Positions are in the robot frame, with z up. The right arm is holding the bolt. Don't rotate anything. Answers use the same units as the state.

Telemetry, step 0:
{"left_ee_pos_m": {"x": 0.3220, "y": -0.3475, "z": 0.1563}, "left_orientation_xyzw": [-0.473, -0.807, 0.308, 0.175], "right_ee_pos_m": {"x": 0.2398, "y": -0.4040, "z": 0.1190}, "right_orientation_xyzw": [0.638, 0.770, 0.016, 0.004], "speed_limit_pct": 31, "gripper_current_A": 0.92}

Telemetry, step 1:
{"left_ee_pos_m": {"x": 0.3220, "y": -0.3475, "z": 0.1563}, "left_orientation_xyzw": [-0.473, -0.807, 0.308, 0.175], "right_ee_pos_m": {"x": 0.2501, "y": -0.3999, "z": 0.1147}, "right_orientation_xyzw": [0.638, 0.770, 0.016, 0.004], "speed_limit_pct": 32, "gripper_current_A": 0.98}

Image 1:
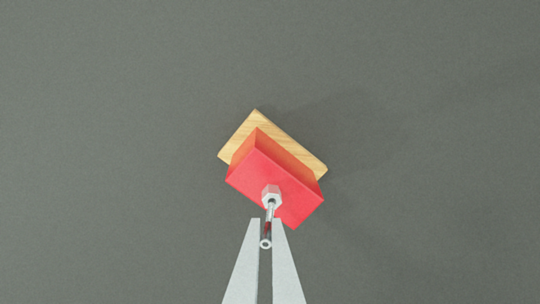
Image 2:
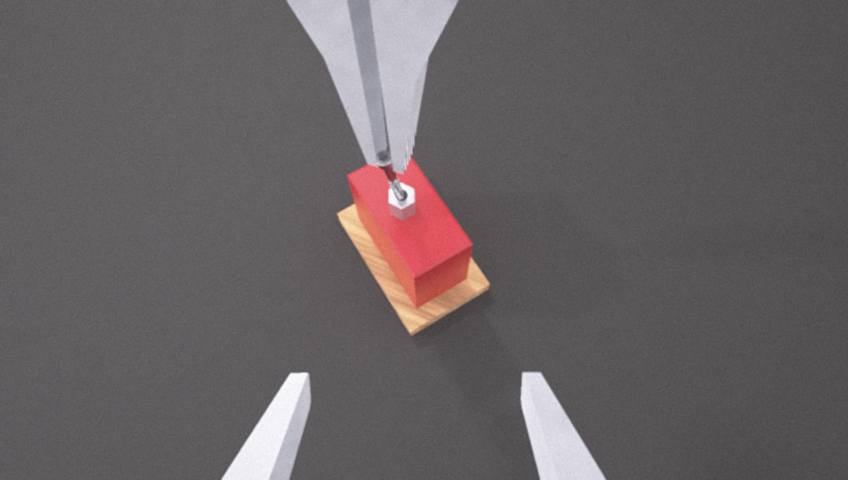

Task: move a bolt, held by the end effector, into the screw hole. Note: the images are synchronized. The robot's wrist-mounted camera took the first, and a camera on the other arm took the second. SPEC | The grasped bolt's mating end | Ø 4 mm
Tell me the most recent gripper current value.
0.98 A
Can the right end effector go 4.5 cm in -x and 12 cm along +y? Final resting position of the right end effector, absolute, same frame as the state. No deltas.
{"x": 0.2051, "y": -0.2799, "z": 0.1147}
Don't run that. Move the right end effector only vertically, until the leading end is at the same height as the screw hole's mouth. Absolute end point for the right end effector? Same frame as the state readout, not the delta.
{"x": 0.2501, "y": -0.3999, "z": 0.1130}
